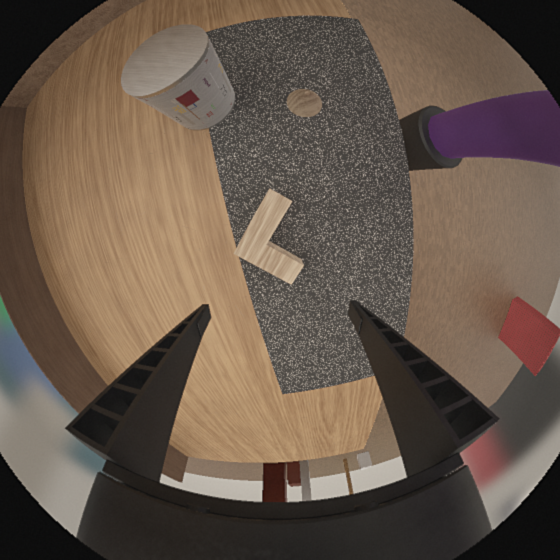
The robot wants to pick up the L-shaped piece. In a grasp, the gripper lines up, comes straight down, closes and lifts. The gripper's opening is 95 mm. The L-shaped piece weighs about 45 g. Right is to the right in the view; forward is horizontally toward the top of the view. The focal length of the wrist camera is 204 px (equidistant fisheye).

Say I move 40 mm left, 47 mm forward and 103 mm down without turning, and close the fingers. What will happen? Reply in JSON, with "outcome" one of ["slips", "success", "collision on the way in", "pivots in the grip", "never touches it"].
{"outcome": "success"}

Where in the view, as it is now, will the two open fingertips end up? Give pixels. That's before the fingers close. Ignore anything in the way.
(200, 223) and (286, 218)
